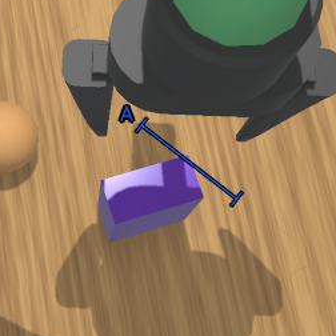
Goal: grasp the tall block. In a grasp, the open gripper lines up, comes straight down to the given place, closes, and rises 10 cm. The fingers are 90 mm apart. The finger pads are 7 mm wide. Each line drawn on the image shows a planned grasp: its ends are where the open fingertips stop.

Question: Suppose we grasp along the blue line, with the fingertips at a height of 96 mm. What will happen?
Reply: It slips out as the fingers close.
